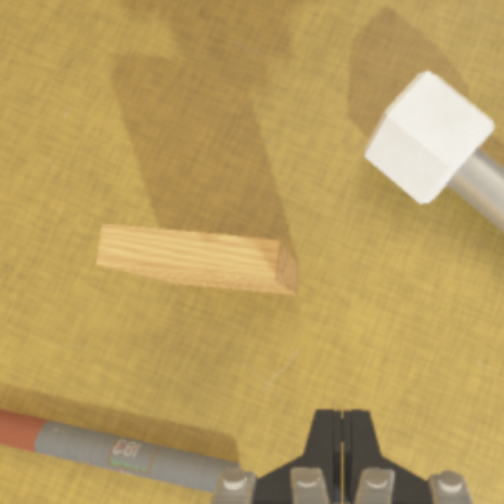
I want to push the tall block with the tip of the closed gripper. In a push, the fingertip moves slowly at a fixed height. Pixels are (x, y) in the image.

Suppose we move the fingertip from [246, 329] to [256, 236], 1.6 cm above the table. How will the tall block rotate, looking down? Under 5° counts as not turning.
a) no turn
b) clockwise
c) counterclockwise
c

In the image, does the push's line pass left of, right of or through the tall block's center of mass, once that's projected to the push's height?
Right of it

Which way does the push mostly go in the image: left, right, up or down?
up
